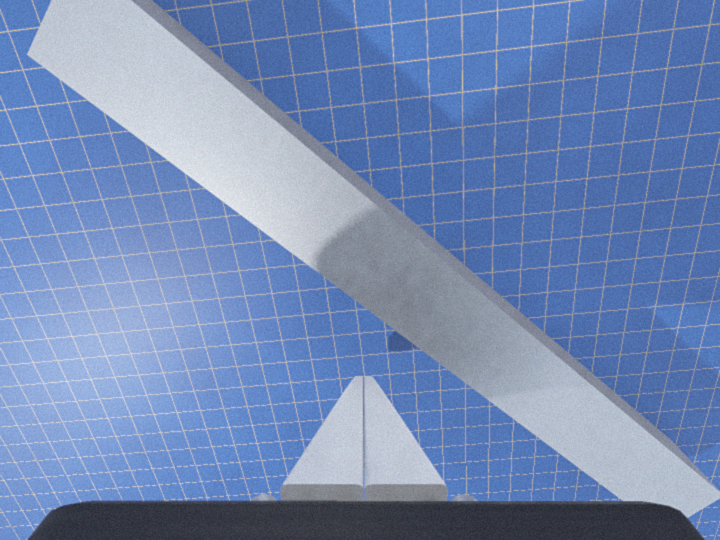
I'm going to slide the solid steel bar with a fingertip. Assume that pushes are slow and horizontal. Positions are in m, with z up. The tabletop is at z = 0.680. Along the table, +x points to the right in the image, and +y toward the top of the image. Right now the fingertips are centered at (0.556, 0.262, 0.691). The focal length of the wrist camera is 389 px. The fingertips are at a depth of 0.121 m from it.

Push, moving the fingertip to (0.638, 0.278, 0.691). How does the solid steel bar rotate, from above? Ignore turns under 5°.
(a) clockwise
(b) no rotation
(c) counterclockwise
c

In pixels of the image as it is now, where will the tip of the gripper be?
(642, 335)

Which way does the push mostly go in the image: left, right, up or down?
right

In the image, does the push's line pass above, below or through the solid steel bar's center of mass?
Below it
